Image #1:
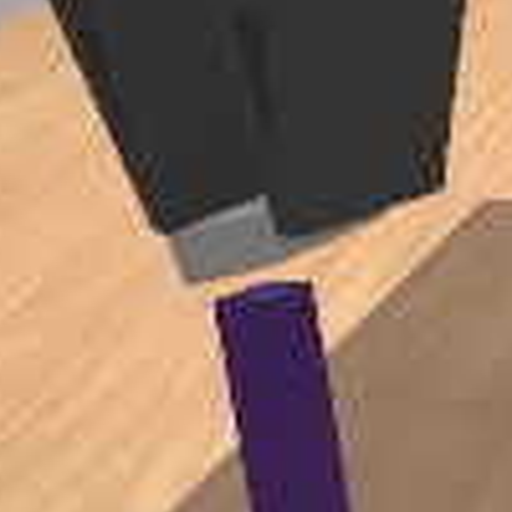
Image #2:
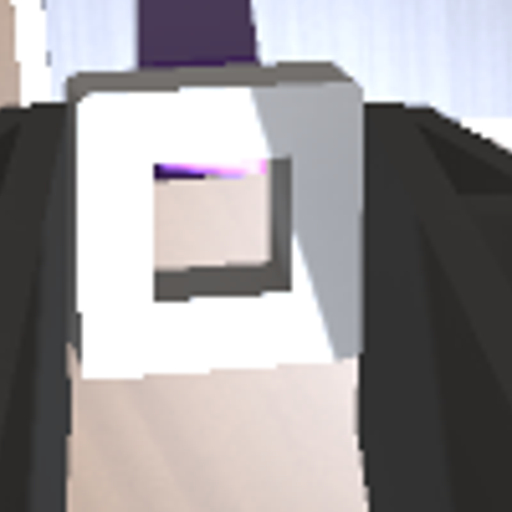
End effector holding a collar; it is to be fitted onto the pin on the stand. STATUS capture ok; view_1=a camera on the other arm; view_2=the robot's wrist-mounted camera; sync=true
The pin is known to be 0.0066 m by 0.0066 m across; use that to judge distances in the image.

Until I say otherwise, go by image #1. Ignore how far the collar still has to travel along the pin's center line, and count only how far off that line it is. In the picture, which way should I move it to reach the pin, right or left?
left

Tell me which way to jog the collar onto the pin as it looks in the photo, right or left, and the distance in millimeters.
Left, 3 millimeters

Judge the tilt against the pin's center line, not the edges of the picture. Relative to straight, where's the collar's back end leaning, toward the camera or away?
It's leaning away from the camera.

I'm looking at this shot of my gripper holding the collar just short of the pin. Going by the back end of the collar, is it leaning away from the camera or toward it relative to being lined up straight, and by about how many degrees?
Away from the camera, 6°

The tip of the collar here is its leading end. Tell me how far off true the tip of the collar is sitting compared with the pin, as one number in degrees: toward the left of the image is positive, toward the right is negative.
-10°

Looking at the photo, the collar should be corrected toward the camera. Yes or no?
Yes

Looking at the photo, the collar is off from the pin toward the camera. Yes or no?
No
